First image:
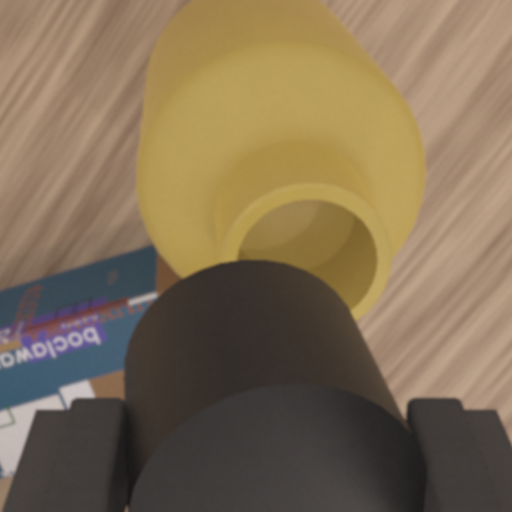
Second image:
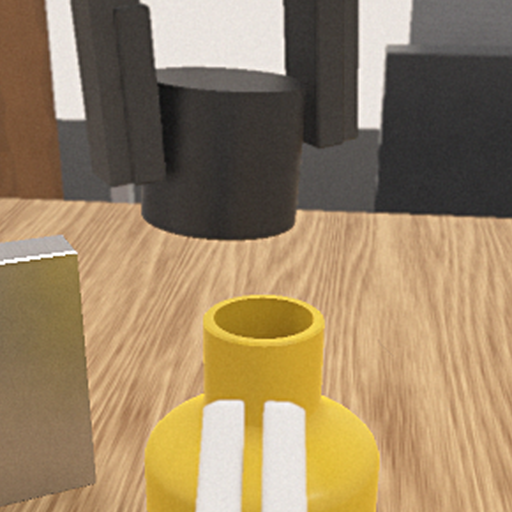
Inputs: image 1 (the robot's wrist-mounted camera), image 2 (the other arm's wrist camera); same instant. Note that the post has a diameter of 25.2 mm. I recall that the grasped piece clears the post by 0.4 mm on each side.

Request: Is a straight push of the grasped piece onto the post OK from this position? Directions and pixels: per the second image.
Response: No. Tilt the grasped piece's rear end 3° left and 2° to the near side, pivoting on its leading end. Shift the grasped piece 8.9 mm right and 6.3 mm to the far side. Then slide it straight on.
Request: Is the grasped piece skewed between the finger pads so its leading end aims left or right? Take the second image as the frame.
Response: left
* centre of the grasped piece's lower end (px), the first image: (244, 366)
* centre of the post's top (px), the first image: (307, 264)
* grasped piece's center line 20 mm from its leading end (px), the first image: (272, 477)
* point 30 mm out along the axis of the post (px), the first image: (343, 385)
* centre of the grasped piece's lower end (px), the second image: (218, 217)
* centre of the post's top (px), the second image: (263, 317)
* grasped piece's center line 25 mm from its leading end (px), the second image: (225, 80)
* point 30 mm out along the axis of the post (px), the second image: (265, 174)
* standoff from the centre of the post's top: 23.4 mm
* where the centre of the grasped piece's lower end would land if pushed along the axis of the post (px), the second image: (219, 330)
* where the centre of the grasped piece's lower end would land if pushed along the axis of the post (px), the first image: (232, 275)
